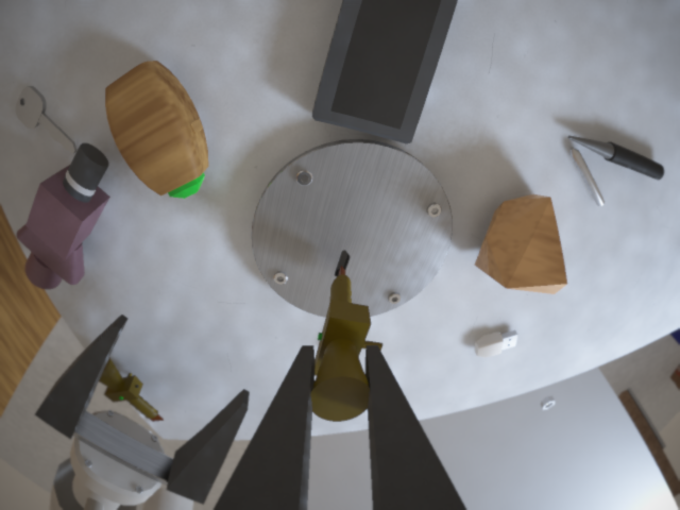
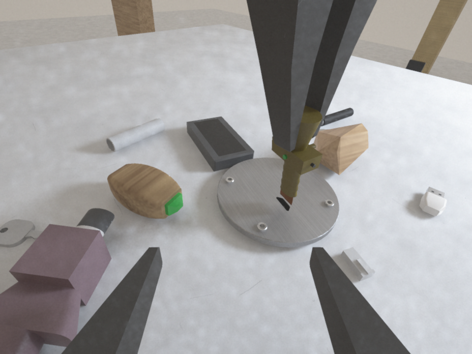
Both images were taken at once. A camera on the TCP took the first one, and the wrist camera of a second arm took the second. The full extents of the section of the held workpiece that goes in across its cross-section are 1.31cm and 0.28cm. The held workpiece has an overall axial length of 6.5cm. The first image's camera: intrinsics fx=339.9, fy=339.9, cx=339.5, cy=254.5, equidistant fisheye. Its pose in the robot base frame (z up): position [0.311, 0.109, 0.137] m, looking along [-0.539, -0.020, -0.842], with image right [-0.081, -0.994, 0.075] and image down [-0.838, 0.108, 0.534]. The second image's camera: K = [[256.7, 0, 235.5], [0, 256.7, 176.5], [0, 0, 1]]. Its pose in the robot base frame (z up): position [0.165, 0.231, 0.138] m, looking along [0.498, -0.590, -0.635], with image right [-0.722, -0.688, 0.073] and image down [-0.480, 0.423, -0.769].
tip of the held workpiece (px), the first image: (340, 277)
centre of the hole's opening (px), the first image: (342, 264)
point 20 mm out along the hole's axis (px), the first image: (346, 291)
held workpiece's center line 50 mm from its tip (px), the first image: (340, 363)
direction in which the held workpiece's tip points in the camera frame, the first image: [0.01, -0.50, 0.86]
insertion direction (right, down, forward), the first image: [-0.08, -0.53, 0.84]
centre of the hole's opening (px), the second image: (283, 203)
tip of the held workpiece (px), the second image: (287, 198)
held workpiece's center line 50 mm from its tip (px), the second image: (297, 137)
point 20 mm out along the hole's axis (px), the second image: (289, 182)
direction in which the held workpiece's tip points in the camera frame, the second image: [0.01, 0.75, 0.66]
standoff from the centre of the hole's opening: 7.3 mm
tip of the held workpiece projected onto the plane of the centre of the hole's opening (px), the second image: (285, 206)
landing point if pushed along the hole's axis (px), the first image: (339, 268)

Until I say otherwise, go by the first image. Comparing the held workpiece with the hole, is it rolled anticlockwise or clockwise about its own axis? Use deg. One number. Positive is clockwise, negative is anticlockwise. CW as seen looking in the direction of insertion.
-3.1

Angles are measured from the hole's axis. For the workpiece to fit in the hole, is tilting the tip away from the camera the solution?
No

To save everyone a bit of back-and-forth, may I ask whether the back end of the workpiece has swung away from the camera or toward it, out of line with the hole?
Toward

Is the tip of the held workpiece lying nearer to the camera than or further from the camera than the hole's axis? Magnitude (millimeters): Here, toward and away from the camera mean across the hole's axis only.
further, 2.2 mm

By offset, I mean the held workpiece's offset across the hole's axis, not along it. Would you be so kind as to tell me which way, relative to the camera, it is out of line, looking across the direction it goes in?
Away from the camera

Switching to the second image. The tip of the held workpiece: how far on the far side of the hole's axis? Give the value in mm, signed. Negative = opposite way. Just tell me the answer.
-2.4

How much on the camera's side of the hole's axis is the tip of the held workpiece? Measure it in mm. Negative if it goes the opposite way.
2.4
